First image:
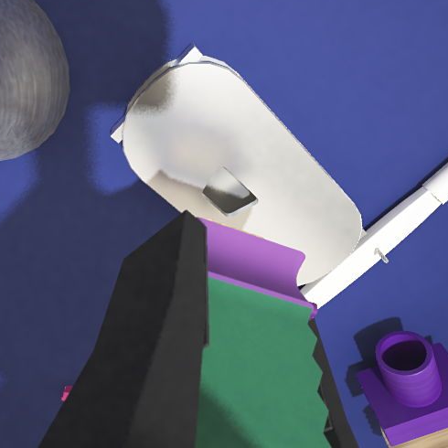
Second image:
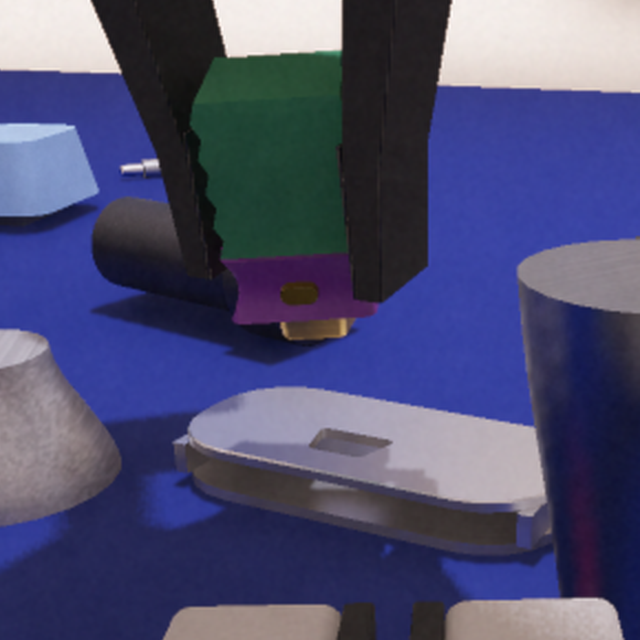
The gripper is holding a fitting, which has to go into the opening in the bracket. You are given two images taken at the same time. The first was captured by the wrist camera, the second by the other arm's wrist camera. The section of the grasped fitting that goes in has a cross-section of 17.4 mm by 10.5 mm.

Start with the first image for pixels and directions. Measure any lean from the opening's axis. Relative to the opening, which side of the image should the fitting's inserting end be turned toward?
Left

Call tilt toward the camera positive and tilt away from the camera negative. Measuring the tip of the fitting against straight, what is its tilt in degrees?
+10°

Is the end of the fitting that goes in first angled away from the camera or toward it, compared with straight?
toward
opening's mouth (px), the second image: (346, 443)
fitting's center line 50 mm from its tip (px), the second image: (276, 89)
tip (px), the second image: (318, 325)
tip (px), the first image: (227, 240)
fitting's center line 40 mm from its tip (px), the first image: (224, 402)

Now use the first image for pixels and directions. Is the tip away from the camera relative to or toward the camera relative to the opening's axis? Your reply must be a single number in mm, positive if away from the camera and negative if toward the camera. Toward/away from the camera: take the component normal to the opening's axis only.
-2.5

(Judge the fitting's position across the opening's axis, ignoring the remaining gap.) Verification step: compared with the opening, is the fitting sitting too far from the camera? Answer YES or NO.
NO
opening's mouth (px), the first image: (228, 195)

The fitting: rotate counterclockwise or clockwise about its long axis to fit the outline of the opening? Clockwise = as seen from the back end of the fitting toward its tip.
clockwise

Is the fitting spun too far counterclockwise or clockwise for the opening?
Counterclockwise
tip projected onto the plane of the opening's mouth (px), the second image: (324, 444)
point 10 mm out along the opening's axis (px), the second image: (344, 399)
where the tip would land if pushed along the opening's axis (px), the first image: (213, 192)

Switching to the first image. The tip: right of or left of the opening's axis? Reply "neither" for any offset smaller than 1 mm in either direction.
left

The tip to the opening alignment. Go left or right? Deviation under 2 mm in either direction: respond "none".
right
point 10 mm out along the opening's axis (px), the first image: (233, 211)
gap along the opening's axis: 26.5 mm

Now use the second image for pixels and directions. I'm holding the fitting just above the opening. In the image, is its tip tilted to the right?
Yes

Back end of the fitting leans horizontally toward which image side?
Left
